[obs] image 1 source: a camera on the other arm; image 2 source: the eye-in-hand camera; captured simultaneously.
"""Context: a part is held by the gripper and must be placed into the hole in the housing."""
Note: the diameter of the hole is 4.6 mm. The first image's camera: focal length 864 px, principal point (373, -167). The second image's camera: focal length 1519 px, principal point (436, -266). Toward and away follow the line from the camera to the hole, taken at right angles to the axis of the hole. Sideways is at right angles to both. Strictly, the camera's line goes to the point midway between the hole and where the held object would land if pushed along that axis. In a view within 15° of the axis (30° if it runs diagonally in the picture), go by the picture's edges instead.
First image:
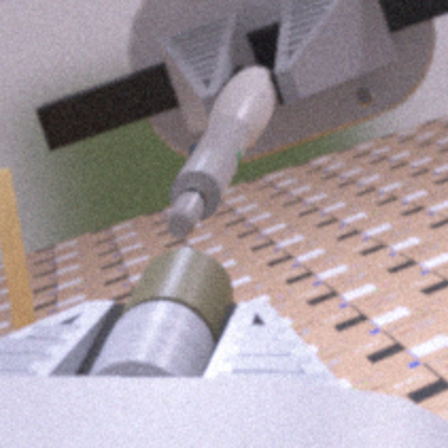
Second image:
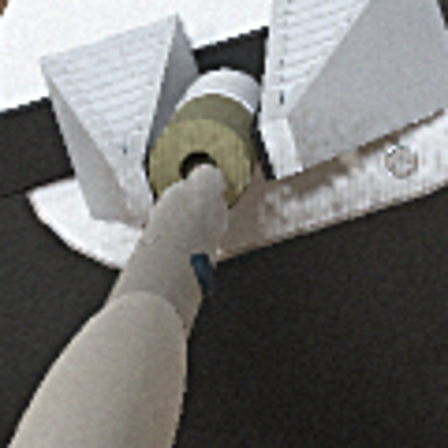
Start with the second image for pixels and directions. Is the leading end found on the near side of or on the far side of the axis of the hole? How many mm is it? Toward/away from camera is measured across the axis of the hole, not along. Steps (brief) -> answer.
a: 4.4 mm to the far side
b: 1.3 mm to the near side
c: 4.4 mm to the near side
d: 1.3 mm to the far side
The second image: leading end at (207, 180), hole at (198, 169)
The first image: leading end at (179, 226), hole at (185, 294)
Let g be the gap along the axis, d the offset away from the second image's camera, and s the offset to the right in the second image
s ≈ 1.4 mm
In the second image it looks 0.6 mm out along the axis: 0.35 g + 0.94 d - 0.01 s = 0.6
In the first image it looks 7.5 mm out along the axis: 0.52 g - 0.35 d - 0.78 s = 7.5
Solving: g = 13.6 mm, d = -4.4 mm
Final answer: c
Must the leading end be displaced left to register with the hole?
yes
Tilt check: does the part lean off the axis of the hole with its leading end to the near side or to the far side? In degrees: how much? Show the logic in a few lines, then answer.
Leading end at (207, 180)
50 mm back along its center line: (108, 409)
If it were straight, that would be at (109, 391)
The difference has a component of 16.1 px to the far side
At about 12.44 px/mm, that's 16.1 / 12.44 = 1.3 mm
Its back end leans asin(1.3 / 50) = 1° that way, so its leading end points to the near side
Final answer: near side, 1°
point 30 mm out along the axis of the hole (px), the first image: (228, 191)
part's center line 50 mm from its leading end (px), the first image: (240, 114)
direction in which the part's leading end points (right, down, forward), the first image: [-0.02, -0.01, -1.00]
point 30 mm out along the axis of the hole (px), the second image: (150, 266)
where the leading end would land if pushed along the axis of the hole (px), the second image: (225, 142)
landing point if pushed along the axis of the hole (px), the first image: (153, 277)
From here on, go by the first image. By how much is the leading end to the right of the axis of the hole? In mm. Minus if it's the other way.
-4.6
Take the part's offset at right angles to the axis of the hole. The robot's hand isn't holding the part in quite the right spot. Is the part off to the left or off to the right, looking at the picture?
It's off to the left.
